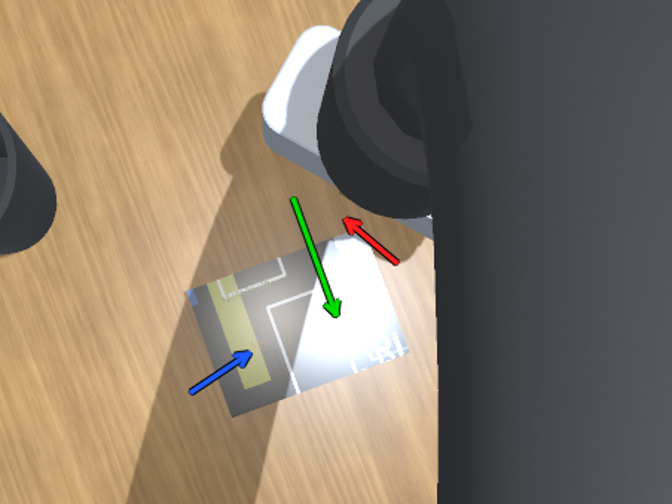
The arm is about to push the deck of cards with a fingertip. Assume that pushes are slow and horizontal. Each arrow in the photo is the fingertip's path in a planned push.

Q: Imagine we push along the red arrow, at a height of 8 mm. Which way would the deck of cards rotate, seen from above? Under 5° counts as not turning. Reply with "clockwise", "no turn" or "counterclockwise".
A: counterclockwise
